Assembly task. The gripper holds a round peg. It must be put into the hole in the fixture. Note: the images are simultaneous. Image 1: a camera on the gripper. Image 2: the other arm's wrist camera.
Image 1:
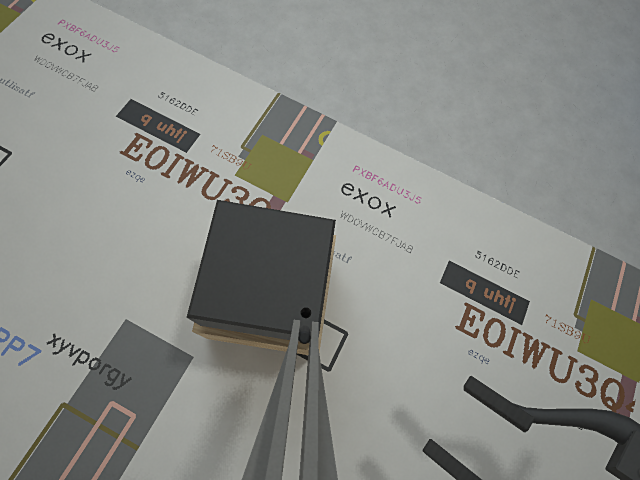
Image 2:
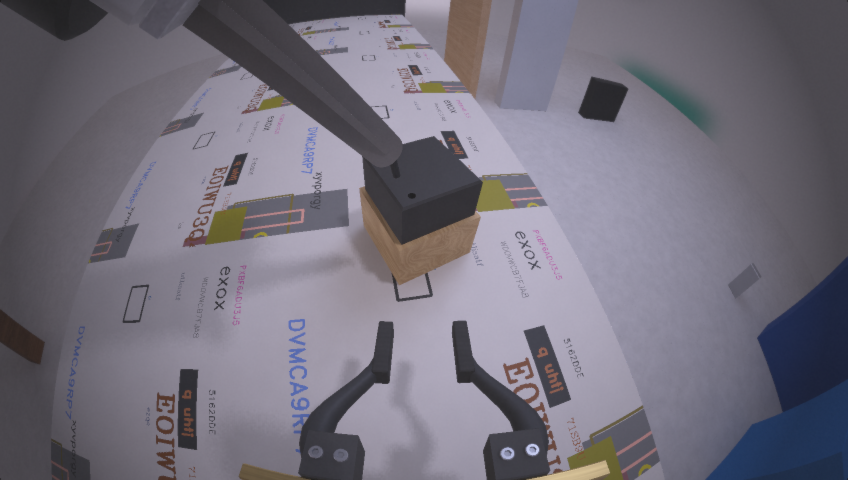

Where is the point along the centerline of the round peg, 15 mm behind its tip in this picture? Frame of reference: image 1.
(304, 333)
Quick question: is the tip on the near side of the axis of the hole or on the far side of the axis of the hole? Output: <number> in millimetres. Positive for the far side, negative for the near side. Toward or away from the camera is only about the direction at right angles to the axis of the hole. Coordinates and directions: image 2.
-5
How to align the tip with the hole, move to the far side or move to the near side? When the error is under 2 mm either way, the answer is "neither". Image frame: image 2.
far side
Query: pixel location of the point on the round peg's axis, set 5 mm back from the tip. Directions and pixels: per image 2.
(395, 169)
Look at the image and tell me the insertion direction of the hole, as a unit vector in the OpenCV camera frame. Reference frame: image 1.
[-0.08, 0.32, 0.94]
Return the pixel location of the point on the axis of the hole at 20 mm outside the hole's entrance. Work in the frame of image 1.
(308, 305)
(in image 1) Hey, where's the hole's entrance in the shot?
(305, 312)
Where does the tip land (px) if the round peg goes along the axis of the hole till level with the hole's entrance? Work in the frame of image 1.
(302, 335)
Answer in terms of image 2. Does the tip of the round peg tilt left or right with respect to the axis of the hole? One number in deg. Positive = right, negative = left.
10
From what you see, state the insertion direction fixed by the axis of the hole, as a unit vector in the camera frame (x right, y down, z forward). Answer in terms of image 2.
[-0.07, 0.62, 0.78]
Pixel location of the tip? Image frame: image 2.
(396, 176)
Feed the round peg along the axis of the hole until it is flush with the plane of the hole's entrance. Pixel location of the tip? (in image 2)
(396, 201)
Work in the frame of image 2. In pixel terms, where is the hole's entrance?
(411, 195)
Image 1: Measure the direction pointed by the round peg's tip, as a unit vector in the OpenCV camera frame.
[-0.04, 0.15, 0.99]
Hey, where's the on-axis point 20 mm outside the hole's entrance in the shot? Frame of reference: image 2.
(413, 169)
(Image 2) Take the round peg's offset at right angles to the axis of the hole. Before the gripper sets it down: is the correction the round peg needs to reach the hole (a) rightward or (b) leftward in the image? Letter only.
a
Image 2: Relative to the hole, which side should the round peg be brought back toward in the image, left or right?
Right
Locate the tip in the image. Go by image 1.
(304, 330)
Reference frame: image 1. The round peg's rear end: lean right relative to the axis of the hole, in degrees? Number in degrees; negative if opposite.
-3
